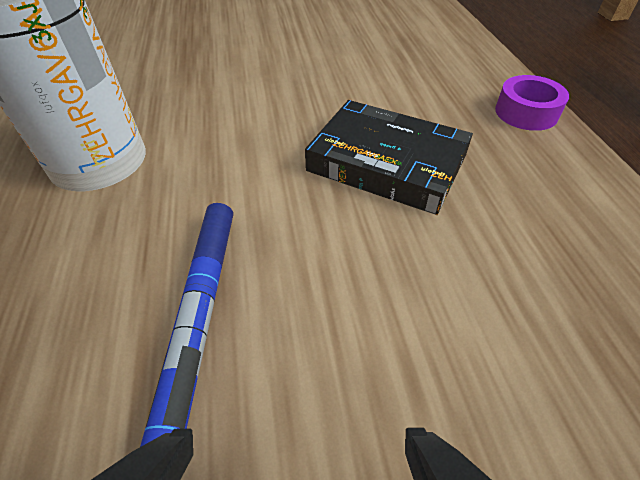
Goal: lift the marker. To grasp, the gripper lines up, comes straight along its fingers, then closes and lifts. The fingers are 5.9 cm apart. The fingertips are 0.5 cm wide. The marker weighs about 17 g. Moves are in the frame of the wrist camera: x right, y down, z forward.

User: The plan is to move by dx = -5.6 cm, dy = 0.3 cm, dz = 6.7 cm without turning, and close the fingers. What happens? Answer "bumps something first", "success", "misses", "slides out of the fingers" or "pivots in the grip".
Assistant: success

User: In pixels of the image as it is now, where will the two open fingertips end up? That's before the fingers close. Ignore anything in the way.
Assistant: (114, 374) and (247, 374)

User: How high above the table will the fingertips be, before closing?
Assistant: 0.9 cm
